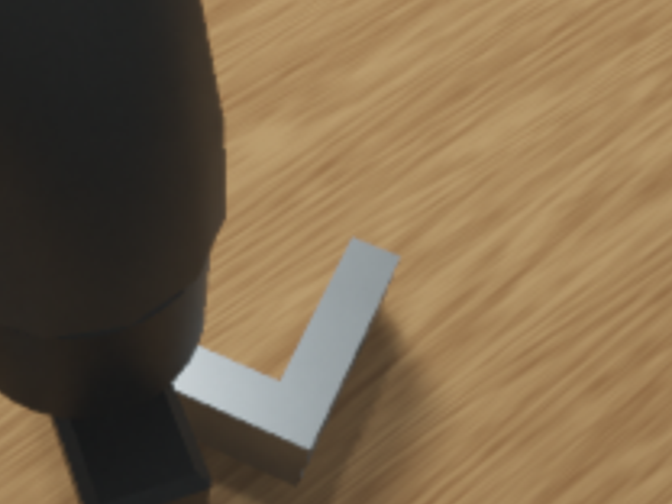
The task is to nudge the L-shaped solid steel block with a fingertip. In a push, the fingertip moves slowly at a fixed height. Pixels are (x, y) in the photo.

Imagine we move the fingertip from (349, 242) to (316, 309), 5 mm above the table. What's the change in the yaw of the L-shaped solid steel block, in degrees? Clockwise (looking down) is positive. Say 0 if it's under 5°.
0
